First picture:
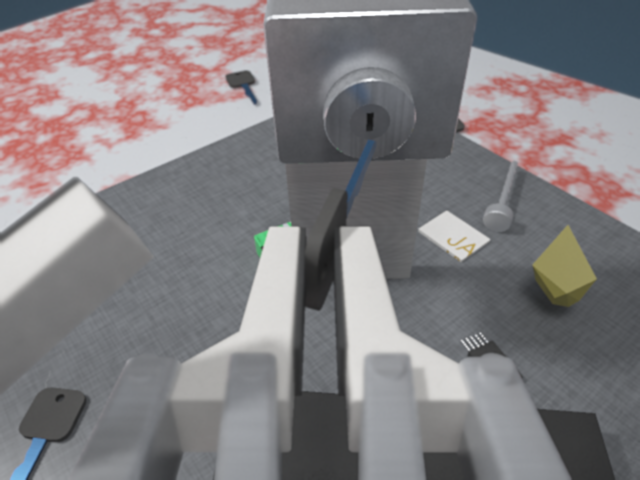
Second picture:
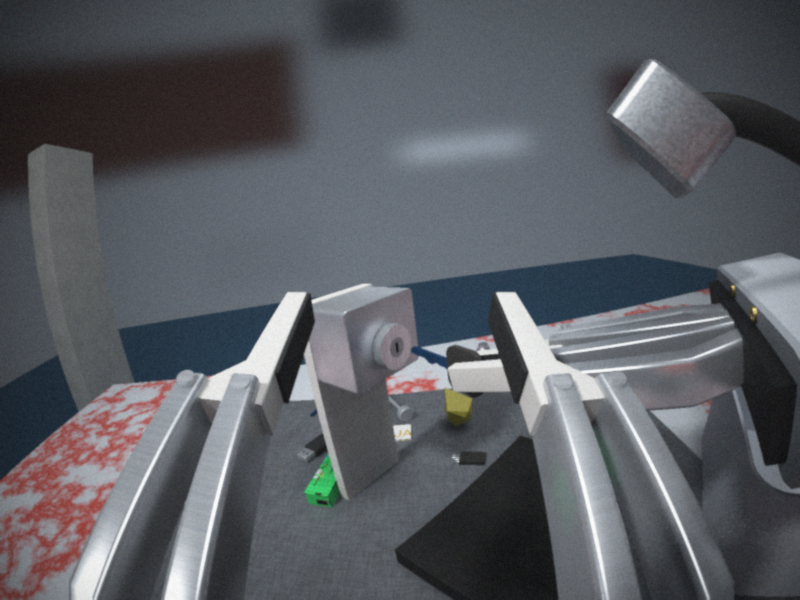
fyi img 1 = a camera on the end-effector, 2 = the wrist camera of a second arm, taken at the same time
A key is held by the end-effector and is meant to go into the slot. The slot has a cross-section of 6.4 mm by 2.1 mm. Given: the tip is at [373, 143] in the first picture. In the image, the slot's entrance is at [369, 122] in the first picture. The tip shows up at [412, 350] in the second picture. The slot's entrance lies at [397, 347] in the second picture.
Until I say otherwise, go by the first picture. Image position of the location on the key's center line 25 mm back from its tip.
[349, 197]
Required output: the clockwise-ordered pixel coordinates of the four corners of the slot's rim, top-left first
[366, 112], [373, 112], [373, 131], [365, 131]
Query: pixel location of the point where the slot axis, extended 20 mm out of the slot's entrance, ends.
[376, 162]
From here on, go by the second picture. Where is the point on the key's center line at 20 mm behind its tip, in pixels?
[433, 358]
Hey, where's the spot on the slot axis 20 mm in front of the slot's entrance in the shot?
[424, 352]
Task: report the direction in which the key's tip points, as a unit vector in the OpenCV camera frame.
[-0.52, -0.11, 0.84]
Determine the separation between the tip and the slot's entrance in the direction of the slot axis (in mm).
11.2
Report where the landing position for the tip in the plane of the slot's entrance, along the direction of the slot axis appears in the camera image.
[397, 347]
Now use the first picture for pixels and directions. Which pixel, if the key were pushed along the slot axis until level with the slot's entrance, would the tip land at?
[369, 122]
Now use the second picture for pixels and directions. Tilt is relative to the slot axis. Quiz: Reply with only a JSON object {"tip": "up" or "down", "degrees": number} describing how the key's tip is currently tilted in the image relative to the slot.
{"tip": "up", "degrees": 7}
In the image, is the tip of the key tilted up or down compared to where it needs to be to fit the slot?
up
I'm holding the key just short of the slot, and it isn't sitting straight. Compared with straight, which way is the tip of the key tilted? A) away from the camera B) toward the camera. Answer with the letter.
A
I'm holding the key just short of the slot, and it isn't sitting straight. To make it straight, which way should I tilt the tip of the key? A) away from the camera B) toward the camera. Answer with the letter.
B
